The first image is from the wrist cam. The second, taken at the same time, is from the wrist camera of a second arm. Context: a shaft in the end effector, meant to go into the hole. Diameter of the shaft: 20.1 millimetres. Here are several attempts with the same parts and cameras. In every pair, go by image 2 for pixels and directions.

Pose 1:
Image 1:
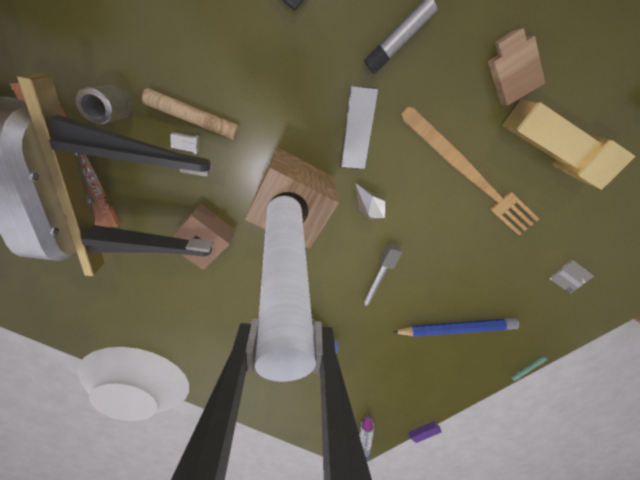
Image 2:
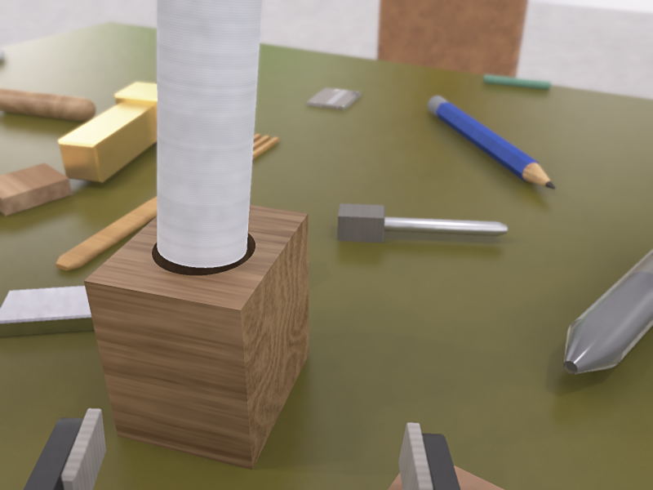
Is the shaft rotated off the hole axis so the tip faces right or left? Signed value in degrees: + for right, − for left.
-7
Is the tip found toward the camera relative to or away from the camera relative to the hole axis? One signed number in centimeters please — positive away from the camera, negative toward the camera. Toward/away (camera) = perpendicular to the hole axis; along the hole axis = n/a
-0.23
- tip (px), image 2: (202, 247)

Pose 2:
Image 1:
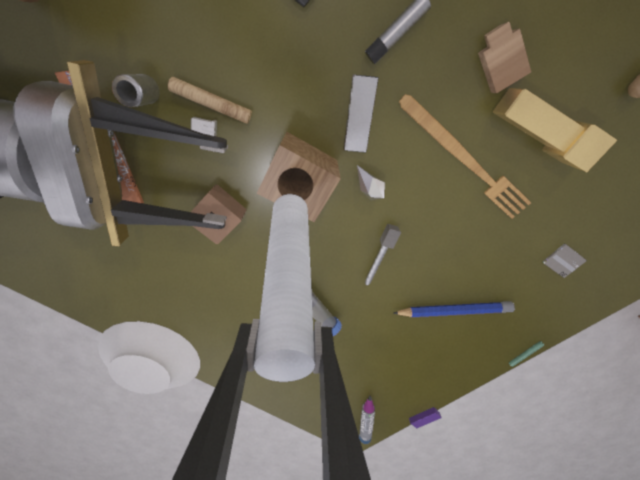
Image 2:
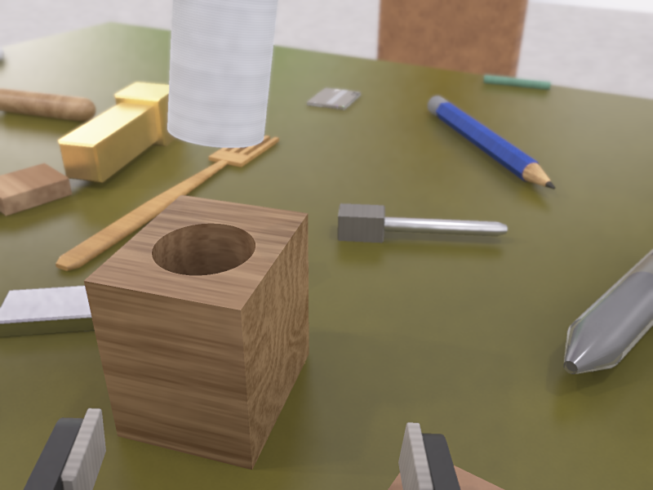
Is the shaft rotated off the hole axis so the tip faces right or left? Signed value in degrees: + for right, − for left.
-9
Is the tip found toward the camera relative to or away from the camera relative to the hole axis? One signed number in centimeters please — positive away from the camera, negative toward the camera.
-0.11
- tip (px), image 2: (216, 132)
